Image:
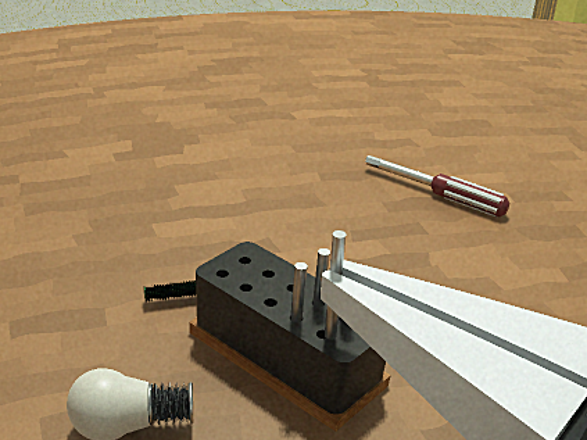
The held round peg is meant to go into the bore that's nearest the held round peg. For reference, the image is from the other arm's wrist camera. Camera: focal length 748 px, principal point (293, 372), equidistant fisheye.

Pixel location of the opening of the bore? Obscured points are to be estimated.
(323, 334)
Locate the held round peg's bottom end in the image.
(330, 335)
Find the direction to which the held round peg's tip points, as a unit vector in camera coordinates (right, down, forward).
[-0.04, 0.73, 0.69]
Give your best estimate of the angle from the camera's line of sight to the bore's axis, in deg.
49°
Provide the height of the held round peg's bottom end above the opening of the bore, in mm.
1.7 mm
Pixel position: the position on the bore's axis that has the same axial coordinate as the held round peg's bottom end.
(323, 331)
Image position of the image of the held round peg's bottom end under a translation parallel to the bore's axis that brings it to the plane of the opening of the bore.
(330, 338)
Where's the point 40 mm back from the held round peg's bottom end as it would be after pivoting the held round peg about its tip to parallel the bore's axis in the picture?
(341, 249)
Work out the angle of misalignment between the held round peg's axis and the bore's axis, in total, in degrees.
2°
